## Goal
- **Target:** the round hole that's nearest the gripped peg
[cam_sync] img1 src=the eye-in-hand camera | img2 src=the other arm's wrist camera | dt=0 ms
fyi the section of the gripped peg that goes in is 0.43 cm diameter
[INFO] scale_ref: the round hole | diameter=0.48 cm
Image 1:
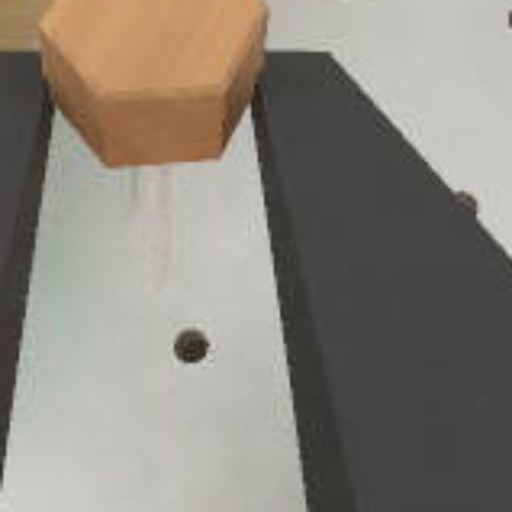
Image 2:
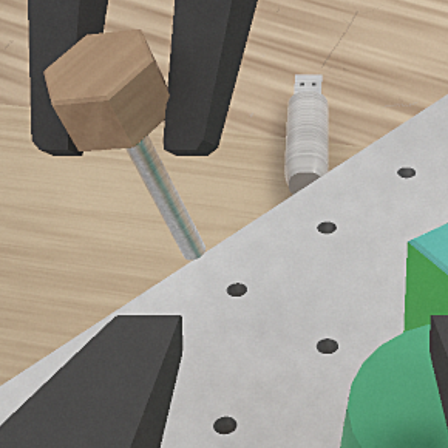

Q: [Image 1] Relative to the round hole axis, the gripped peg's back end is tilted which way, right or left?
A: right
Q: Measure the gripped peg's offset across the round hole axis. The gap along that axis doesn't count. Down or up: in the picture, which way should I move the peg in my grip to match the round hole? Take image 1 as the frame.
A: up
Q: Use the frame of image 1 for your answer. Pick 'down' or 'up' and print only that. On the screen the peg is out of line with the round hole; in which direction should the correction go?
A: up
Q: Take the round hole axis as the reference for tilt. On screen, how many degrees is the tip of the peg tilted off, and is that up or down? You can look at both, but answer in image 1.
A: 11.2°, down
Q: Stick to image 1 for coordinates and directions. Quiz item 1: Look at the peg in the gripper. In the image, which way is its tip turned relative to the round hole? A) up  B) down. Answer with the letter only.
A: B
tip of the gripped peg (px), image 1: (153, 269)
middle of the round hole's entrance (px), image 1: (191, 346)
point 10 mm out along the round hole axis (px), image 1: (177, 327)
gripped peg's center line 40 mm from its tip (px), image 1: (154, 25)
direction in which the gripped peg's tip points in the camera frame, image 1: [0.00, 0.62, 0.79]
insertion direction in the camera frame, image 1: [0.20, 0.44, 0.87]
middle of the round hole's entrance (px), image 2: (225, 425)
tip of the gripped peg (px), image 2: (194, 251)
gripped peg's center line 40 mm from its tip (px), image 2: (100, 72)
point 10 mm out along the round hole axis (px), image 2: (221, 390)
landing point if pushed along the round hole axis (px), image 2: (214, 412)
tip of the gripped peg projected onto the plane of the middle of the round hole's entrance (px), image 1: (215, 362)
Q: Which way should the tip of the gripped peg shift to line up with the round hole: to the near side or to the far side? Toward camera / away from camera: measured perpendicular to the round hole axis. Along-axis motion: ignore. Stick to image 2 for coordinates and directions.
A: near side
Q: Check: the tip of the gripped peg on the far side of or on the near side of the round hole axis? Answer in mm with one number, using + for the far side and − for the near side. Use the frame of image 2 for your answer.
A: 4
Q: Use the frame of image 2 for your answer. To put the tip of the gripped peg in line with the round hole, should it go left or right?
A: right
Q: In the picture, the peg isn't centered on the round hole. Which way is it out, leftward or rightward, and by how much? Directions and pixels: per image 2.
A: Leftward, 2 mm
